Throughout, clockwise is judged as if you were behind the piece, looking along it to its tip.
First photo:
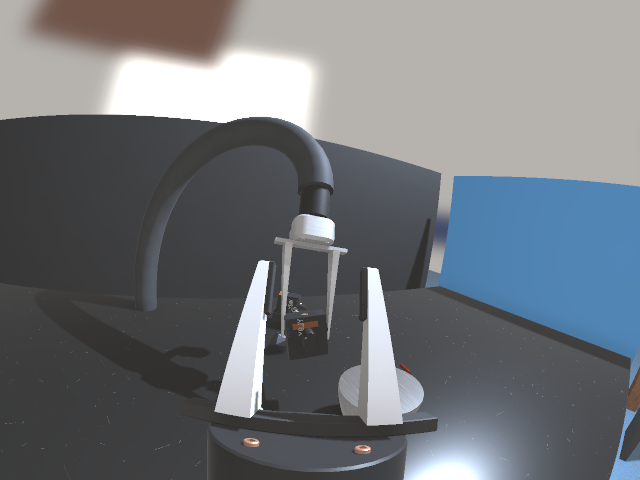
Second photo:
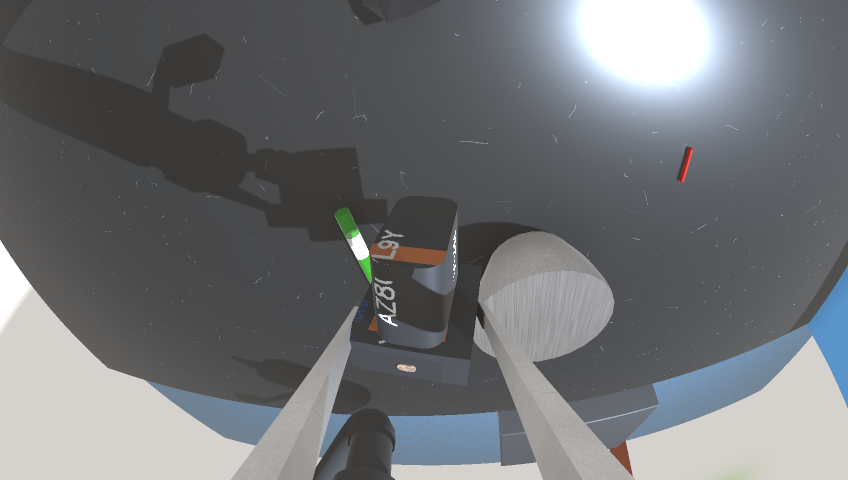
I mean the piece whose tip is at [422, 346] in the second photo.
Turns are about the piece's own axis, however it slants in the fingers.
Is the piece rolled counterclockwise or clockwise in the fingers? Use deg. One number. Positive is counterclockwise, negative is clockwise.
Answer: -14
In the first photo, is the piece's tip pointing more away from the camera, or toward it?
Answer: Toward
